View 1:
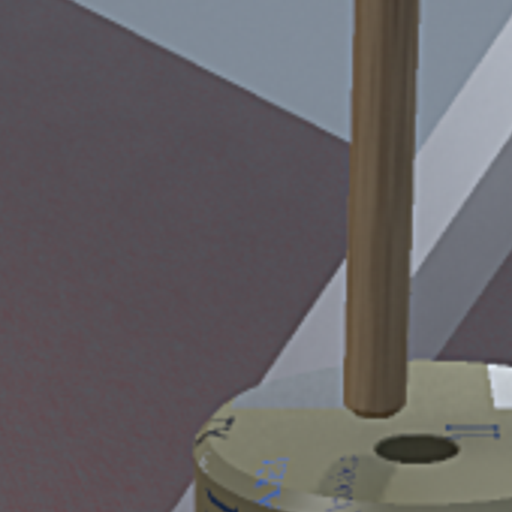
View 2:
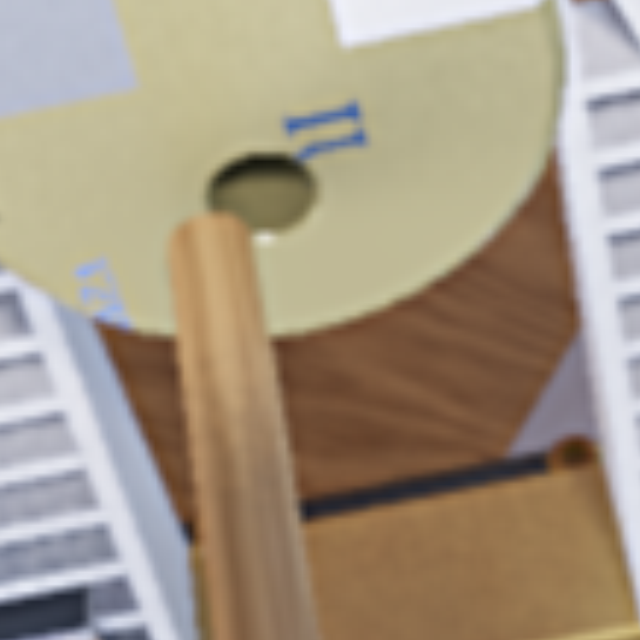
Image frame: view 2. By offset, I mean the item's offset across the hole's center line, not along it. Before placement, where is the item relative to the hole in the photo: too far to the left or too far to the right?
It's too far to the left.

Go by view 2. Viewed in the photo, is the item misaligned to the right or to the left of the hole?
Left

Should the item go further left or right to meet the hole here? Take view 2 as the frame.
right

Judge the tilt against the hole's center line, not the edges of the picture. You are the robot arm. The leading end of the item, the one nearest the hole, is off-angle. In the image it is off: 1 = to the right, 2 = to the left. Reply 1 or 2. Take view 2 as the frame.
2

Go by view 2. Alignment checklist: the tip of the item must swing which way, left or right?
right

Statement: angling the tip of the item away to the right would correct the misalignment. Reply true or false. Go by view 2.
true
